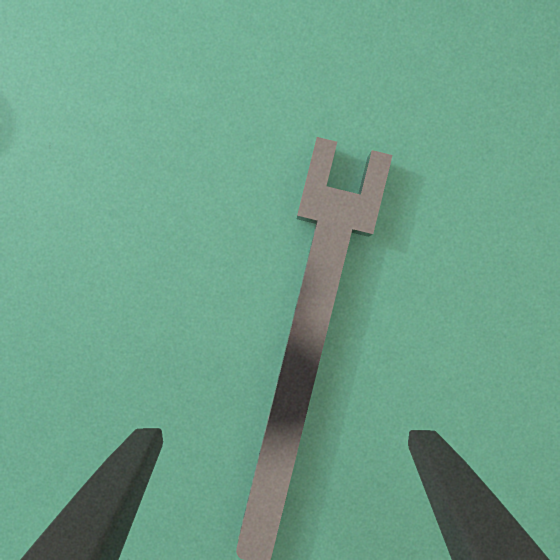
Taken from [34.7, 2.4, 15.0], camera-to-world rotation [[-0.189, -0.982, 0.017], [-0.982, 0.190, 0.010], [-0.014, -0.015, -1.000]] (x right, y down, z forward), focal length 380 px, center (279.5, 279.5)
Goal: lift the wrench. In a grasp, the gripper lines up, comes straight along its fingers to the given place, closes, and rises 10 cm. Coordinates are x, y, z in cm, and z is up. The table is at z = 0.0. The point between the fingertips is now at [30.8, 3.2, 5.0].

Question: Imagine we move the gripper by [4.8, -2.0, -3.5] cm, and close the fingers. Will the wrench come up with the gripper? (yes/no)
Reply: no

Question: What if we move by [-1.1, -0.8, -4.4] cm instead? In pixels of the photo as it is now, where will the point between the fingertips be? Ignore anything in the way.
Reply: [312, 415]

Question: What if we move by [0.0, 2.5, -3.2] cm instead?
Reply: [214, 413]

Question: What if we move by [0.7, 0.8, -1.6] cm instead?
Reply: [255, 398]
